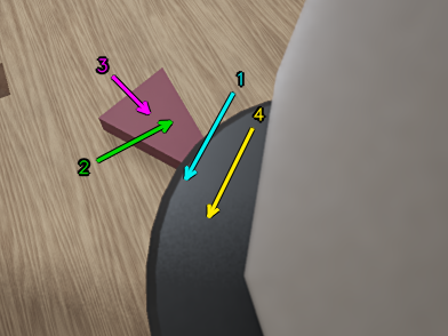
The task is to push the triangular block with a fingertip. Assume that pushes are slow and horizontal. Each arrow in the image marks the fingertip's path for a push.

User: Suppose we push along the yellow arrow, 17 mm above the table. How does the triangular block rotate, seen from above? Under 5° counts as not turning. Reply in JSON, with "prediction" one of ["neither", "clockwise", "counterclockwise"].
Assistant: {"prediction": "clockwise"}

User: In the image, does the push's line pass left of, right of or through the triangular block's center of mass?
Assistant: Right of it

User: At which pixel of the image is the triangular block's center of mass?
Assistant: (163, 127)

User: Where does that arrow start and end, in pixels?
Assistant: From (252, 129) to (209, 215)
